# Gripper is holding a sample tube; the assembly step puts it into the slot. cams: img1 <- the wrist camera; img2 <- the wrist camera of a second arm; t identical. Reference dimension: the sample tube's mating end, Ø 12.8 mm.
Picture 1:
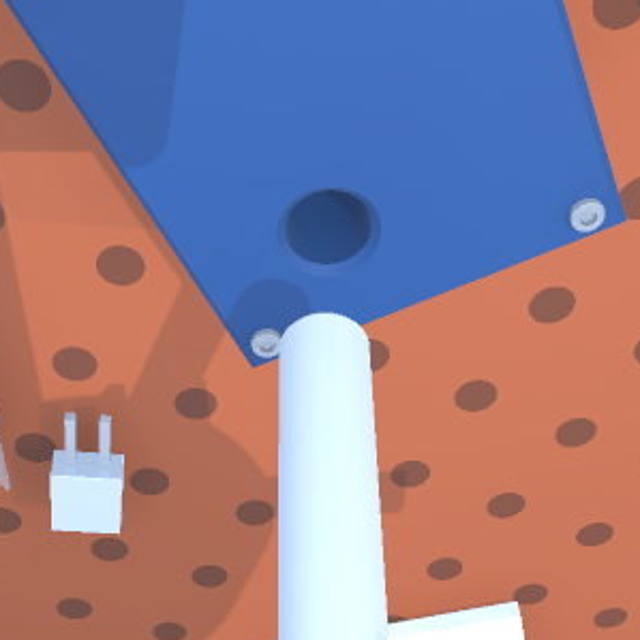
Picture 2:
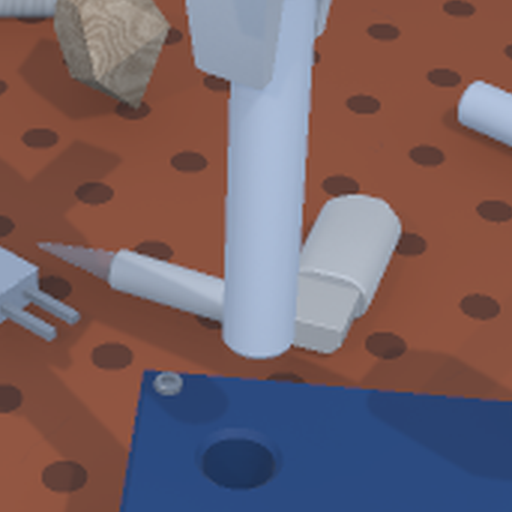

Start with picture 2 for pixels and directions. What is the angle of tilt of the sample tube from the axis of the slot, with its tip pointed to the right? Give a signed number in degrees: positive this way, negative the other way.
1
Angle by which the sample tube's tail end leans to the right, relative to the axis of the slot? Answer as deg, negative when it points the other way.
-1
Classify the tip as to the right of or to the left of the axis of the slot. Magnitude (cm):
Right, 0.19 cm
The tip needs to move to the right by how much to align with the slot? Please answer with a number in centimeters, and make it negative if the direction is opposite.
-0.19
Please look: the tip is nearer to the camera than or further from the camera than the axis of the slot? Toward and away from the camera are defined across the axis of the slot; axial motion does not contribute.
Further
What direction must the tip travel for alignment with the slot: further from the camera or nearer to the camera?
Nearer
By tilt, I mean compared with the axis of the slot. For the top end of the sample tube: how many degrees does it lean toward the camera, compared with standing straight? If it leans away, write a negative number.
-3°
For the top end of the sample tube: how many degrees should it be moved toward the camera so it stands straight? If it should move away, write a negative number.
+3°
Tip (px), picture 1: (324, 343)
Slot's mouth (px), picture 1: (328, 233)
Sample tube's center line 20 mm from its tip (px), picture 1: (327, 447)
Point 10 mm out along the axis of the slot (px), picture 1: (333, 271)
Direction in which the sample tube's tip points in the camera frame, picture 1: [0.00, -0.79, 0.61]
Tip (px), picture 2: (258, 339)
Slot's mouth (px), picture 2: (238, 458)
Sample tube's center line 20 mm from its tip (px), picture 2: (262, 244)
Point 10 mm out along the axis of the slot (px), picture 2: (241, 419)
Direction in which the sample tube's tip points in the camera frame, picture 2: [-0.03, 0.76, 0.65]
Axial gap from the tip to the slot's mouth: 2.78 cm
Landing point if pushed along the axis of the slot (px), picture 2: (249, 452)
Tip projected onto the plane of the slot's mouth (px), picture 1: (313, 229)
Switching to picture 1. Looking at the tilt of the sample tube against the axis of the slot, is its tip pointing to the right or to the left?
Right
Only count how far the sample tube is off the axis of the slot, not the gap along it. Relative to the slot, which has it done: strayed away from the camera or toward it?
toward
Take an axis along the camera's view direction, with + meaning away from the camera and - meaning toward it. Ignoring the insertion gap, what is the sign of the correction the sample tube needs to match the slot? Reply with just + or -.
+
